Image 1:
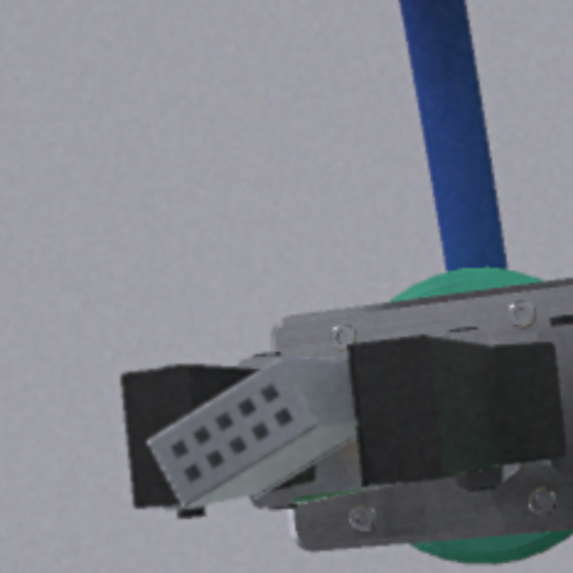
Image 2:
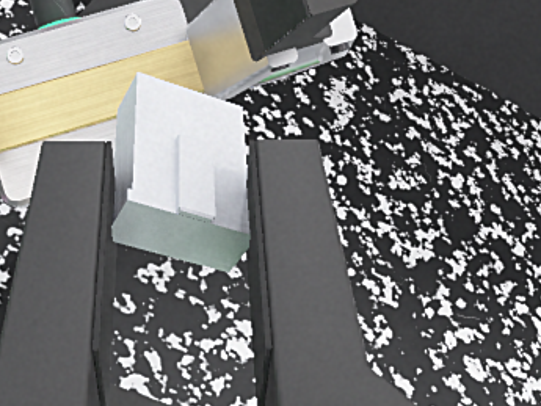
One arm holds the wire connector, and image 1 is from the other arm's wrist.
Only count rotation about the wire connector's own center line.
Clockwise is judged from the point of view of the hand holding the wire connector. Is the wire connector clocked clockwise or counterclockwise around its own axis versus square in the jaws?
clockwise
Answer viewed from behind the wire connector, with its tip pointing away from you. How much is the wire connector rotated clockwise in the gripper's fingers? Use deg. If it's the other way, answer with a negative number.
24
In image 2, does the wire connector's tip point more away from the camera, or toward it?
away
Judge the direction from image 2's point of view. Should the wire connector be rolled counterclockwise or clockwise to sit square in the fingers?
counterclockwise
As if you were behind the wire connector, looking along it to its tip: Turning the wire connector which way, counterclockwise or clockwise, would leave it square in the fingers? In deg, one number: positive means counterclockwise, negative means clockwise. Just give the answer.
24
